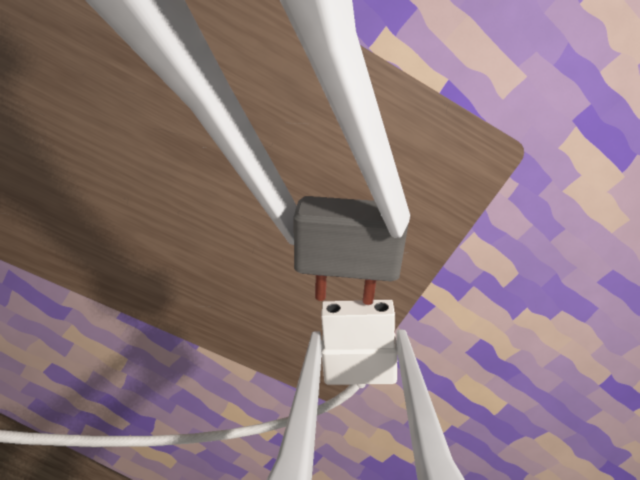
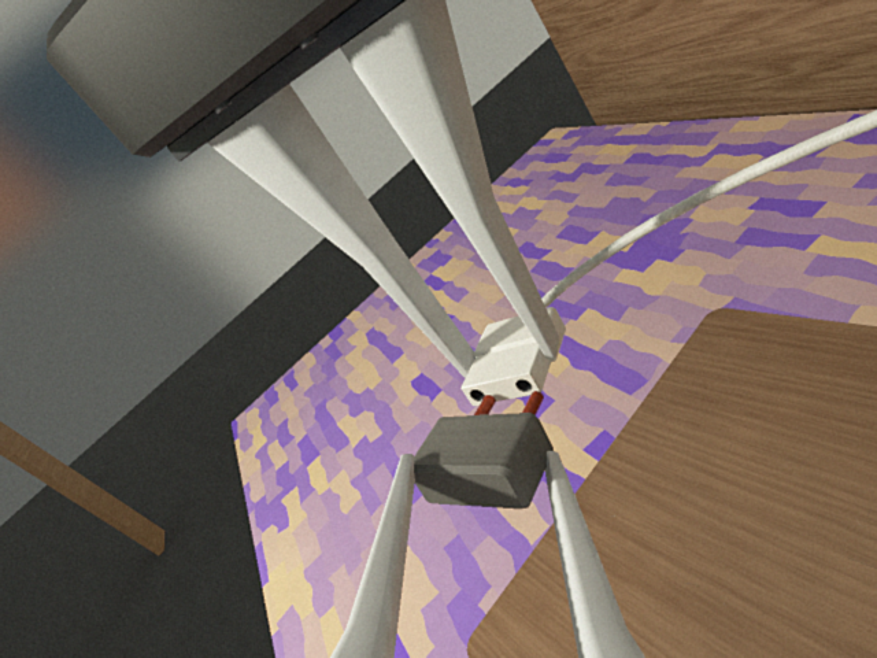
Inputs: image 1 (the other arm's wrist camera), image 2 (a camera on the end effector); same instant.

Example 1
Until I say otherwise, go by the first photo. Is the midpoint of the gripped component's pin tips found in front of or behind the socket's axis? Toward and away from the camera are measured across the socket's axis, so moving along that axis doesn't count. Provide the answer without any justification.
behind

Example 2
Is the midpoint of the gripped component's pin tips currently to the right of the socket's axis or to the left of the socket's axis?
left

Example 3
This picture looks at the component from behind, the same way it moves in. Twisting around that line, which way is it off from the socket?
Clockwise.

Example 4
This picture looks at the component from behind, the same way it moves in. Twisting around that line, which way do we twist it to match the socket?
Counterclockwise.

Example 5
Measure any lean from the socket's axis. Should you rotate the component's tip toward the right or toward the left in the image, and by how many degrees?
Toward the right, 6°

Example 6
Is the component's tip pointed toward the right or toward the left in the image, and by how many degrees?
Toward the left, 6°

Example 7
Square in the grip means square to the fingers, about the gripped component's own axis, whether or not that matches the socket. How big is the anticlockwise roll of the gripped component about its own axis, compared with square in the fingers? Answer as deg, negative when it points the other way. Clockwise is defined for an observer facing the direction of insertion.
26

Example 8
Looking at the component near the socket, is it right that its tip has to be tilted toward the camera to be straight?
Yes

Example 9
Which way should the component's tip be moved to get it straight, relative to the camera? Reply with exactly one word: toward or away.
toward
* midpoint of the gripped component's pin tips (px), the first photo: (343, 300)
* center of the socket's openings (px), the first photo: (357, 307)
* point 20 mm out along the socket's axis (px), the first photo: (355, 266)
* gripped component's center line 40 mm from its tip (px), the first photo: (350, 213)
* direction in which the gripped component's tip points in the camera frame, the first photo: [-0.03, 0.83, 0.56]
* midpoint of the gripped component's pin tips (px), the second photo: (513, 396)
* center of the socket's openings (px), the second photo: (499, 390)
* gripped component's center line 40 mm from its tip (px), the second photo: (465, 485)
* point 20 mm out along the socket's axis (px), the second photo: (483, 431)
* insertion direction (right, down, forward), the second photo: [0.34, -0.58, 0.74]
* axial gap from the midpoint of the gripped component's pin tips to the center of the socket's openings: 2 mm
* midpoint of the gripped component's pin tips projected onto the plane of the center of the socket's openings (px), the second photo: (515, 392)
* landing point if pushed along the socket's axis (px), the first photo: (344, 304)

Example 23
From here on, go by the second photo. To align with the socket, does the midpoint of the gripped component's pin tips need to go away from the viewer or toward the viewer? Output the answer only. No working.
away

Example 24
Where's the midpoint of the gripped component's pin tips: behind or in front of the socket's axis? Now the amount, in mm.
in front, 2 mm
